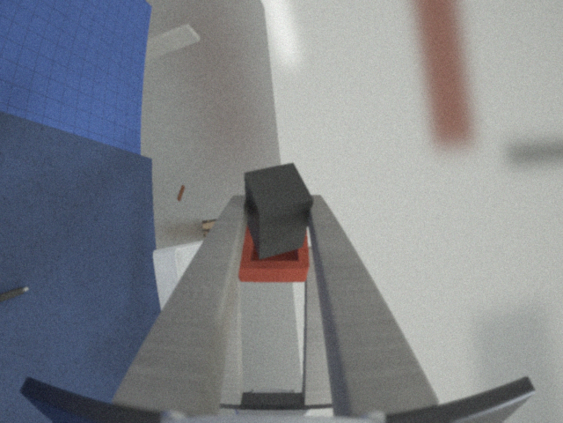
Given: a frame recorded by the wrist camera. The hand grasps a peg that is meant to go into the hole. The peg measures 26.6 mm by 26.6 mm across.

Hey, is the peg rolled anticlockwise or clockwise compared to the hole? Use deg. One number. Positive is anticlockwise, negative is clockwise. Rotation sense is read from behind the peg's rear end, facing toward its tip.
19.2
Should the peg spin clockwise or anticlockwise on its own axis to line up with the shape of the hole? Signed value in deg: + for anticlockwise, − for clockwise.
-19.2
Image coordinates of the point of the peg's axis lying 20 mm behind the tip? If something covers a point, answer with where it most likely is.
(275, 215)
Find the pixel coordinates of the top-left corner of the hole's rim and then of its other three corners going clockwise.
(252, 221), (296, 221), (297, 260), (250, 260)
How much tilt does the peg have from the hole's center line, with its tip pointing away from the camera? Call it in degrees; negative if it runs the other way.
-0.8
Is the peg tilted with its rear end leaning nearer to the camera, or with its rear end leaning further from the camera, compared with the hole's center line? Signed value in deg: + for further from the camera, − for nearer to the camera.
0.8
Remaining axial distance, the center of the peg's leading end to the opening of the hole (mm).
18.7 mm
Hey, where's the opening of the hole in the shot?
(274, 240)
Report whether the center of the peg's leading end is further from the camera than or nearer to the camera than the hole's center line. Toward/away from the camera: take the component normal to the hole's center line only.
nearer
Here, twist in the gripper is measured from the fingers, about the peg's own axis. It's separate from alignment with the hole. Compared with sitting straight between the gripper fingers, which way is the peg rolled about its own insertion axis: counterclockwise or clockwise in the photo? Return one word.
counterclockwise
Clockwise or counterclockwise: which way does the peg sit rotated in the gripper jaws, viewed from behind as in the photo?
Counterclockwise
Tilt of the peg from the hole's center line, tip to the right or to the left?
left
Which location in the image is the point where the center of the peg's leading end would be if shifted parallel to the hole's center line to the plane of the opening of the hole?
(273, 249)
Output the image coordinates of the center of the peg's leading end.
(273, 234)
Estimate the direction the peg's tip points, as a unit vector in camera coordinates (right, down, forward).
[-0.06, 0.61, 0.79]
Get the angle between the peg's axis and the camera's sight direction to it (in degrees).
32.6
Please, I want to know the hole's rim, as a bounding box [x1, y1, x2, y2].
[250, 221, 297, 260]
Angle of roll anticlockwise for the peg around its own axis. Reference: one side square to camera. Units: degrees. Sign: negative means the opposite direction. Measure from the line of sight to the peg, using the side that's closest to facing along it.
22.9
